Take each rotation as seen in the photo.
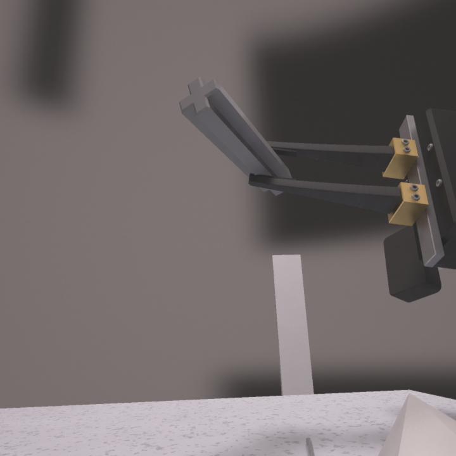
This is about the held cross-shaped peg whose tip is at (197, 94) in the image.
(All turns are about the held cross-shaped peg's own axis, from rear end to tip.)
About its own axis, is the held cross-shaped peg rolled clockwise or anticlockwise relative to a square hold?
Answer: Anticlockwise
